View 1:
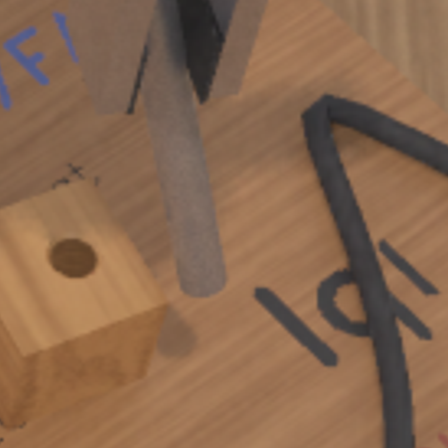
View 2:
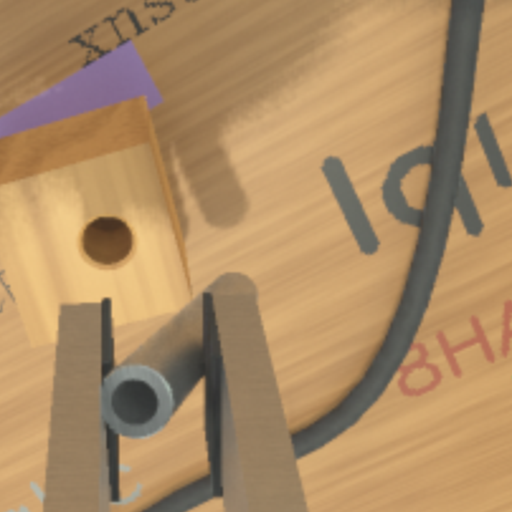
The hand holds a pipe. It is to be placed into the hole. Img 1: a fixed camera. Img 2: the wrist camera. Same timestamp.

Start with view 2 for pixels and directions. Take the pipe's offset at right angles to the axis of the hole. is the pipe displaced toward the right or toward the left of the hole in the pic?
toward the right
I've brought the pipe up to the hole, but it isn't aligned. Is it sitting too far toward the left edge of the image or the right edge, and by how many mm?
The right edge, 22.7 mm
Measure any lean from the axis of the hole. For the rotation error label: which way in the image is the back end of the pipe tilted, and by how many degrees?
Left, 11.8°
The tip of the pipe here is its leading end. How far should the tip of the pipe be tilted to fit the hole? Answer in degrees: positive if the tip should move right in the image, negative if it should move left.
-11.8°
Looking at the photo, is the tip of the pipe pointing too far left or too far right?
It's pointing too far right.
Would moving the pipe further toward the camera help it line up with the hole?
Yes
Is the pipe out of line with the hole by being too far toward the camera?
No
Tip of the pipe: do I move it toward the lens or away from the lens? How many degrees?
Toward the lens, 18.0°
